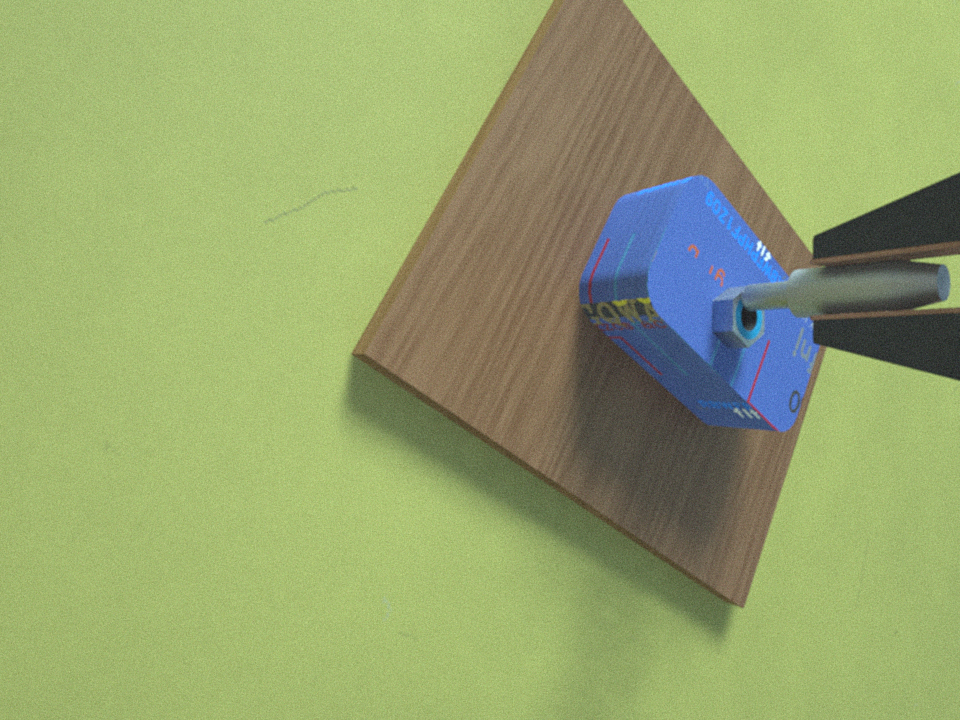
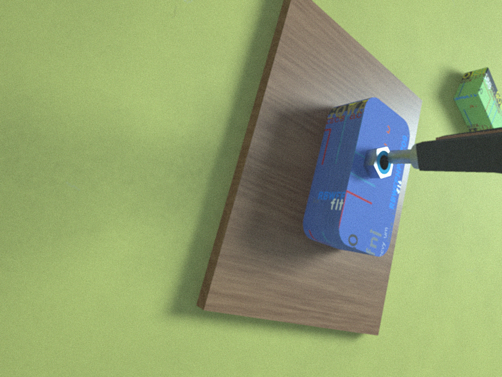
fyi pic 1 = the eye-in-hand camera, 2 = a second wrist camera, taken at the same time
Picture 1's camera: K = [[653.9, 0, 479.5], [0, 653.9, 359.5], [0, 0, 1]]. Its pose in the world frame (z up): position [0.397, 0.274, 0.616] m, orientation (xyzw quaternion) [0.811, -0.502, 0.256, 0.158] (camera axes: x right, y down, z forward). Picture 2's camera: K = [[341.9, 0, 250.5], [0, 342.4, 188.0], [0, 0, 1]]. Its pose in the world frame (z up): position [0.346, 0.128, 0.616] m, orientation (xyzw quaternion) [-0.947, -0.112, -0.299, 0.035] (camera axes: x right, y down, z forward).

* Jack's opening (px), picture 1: (749, 316)
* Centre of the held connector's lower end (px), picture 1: (746, 298)
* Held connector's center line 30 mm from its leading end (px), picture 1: (908, 285)
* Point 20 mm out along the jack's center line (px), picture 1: (847, 311)
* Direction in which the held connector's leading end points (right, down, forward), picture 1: [-0.61, 0.00, 0.79]
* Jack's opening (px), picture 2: (384, 162)
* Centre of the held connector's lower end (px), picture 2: (389, 157)
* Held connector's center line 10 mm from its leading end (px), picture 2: (414, 156)
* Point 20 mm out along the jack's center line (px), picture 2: (435, 158)
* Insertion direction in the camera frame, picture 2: [-0.57, 0.00, 0.82]
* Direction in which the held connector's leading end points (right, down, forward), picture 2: [-0.58, -0.04, 0.81]
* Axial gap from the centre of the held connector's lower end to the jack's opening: 0 mm
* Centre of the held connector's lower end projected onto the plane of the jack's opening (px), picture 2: (389, 157)
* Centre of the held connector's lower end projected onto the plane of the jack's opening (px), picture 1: (745, 298)
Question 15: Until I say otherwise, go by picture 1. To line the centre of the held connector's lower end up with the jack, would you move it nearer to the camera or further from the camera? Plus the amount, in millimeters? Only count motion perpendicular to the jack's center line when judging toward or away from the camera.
Further, 1 mm
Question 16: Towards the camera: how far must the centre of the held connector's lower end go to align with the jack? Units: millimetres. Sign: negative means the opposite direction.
-1
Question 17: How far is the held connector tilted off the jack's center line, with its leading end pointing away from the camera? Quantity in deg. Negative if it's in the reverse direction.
-2.4
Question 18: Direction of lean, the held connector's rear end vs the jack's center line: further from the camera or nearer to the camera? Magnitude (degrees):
Further, 2.4°
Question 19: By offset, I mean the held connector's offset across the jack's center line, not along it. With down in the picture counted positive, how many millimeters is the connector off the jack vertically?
-4 mm
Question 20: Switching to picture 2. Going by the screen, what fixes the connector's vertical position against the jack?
Bring it lower
